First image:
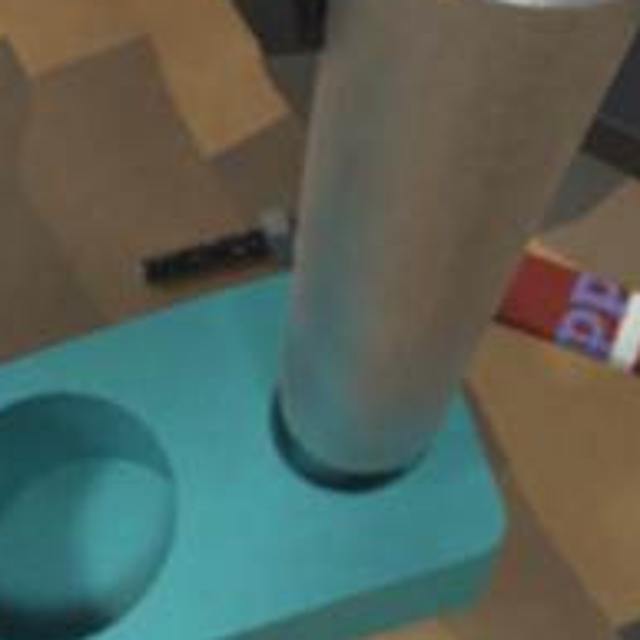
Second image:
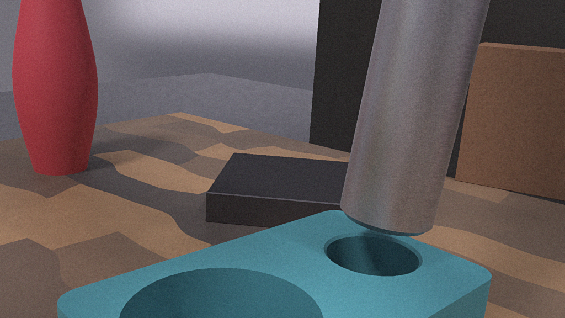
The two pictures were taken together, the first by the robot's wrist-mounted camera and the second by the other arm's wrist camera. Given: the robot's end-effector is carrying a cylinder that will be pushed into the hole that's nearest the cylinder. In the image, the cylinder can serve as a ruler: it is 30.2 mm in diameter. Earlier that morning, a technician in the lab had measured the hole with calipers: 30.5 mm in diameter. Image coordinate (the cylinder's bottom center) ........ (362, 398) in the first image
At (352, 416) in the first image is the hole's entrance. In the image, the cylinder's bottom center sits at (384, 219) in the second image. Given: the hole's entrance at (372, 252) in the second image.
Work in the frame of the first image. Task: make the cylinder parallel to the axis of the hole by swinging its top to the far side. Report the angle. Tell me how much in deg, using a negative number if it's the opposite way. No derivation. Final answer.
1
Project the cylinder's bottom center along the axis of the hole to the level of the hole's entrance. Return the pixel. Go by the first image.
(363, 423)
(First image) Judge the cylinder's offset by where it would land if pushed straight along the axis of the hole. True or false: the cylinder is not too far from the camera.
True
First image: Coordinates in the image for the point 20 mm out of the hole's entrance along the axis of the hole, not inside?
(350, 371)
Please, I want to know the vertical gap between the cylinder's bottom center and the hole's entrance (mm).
12.0
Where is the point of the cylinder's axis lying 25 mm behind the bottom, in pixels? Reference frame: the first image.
(379, 338)
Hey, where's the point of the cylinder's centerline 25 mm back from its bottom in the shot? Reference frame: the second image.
(401, 145)
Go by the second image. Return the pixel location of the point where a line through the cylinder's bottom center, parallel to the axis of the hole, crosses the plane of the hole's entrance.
(380, 253)
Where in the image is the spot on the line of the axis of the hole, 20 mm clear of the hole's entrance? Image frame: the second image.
(379, 195)
